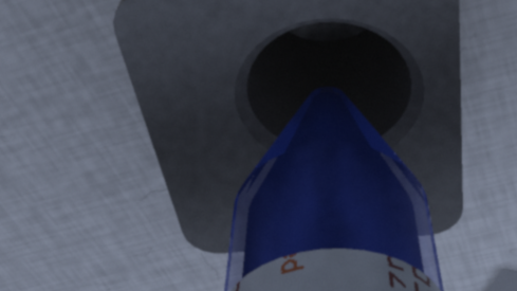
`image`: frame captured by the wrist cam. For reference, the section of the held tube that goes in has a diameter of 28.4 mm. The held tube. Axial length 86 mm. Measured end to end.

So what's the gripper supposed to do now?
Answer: It's lined up and straight, so slide it straight in.
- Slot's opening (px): (329, 97)
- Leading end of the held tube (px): (327, 102)
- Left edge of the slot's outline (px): (246, 100)
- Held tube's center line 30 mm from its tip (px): (331, 241)
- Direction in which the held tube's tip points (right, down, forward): [-0.01, -0.54, 0.84]
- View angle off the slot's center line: 40 degrees
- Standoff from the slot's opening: 0.0012 m
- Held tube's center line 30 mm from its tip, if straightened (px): (331, 241)
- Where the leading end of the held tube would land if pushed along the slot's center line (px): (327, 97)
